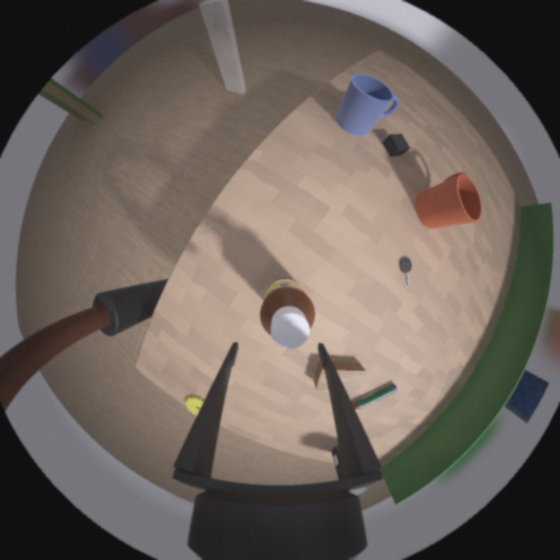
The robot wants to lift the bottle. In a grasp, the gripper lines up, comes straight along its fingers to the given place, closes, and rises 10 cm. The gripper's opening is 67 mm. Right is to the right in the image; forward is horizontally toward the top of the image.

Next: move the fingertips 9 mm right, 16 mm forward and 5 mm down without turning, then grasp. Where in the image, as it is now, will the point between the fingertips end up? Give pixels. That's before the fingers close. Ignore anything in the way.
[288, 325]

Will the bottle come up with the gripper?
Yes

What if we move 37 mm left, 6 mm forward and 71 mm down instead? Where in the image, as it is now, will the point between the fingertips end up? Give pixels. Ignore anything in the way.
[247, 315]

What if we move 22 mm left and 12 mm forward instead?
[251, 332]

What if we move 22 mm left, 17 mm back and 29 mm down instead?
[256, 348]

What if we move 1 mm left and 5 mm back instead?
[276, 350]
